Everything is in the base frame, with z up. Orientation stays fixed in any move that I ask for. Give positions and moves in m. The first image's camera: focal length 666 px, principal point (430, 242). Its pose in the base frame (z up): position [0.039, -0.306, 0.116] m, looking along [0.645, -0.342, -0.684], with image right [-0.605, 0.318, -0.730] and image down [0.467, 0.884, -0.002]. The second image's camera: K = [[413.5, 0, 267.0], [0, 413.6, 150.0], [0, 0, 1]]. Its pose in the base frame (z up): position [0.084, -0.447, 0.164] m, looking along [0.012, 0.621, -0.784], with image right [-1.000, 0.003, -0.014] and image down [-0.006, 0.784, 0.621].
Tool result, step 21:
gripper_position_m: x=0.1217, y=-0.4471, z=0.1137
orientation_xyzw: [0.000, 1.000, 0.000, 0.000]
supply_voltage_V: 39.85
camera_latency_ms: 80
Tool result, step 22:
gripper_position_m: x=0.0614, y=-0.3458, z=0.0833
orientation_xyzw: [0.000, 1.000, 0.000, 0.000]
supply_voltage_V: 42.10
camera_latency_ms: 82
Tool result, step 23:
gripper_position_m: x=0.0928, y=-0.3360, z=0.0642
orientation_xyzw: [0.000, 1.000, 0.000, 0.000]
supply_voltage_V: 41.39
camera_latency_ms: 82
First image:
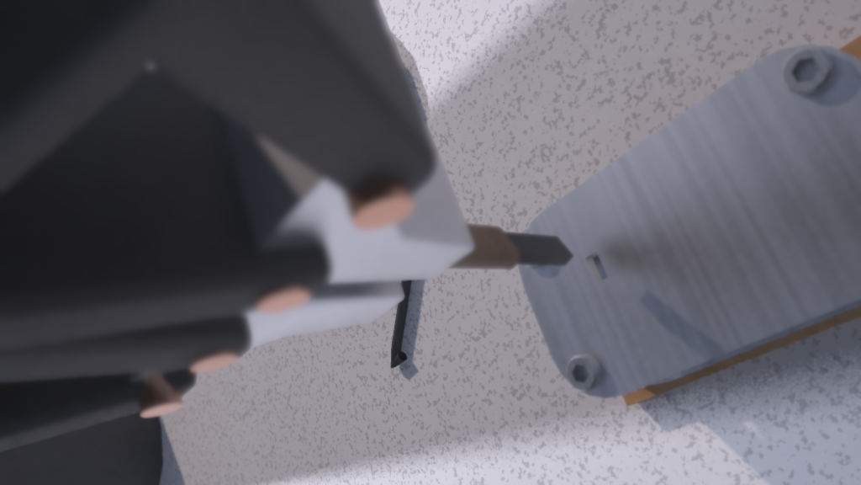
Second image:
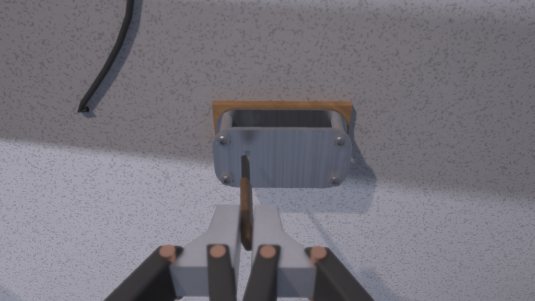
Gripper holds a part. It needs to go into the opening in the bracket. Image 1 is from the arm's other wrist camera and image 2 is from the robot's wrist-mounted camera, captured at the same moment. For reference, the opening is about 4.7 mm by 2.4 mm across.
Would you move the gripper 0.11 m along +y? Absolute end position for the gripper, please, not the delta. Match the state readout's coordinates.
x=0.0928, y=-0.2260, z=0.0642
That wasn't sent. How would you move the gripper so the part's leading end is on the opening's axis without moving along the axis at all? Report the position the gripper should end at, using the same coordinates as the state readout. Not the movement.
x=0.0924, y=-0.3327, z=0.0642
